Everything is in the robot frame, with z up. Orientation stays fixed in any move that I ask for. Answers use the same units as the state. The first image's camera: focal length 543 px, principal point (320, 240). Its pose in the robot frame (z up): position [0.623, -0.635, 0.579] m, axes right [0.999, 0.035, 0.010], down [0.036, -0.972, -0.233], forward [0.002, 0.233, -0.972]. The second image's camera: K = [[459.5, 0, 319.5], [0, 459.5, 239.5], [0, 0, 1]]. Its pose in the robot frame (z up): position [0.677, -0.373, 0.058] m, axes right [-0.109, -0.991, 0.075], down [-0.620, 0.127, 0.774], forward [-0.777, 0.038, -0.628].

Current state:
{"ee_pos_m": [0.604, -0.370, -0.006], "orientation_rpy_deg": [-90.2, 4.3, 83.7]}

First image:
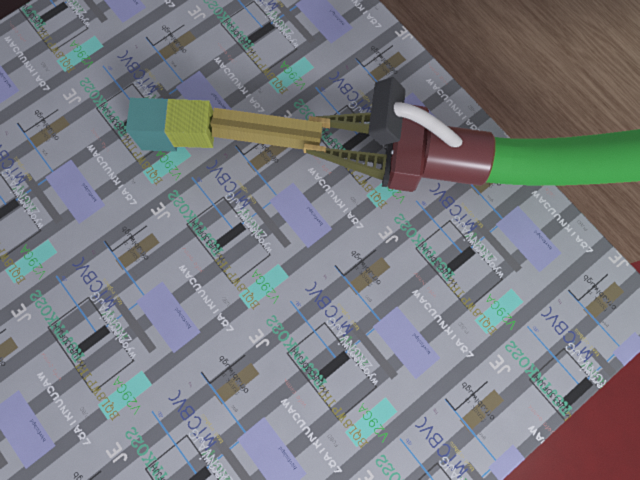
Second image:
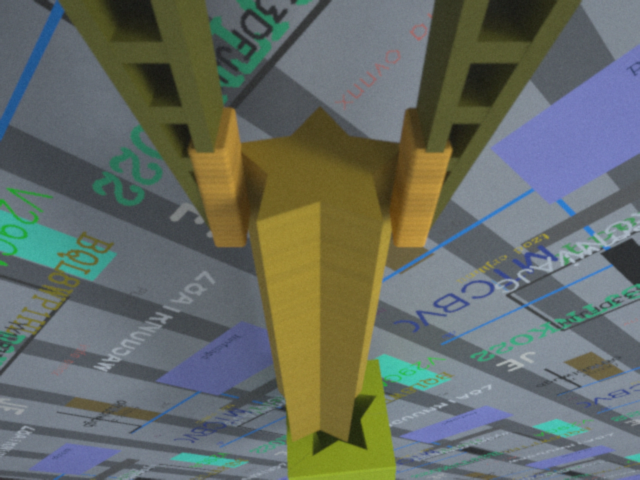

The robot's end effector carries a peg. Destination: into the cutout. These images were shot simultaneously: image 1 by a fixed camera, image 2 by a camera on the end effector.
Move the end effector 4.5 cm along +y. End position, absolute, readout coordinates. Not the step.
[0.604, -0.325, -0.006]
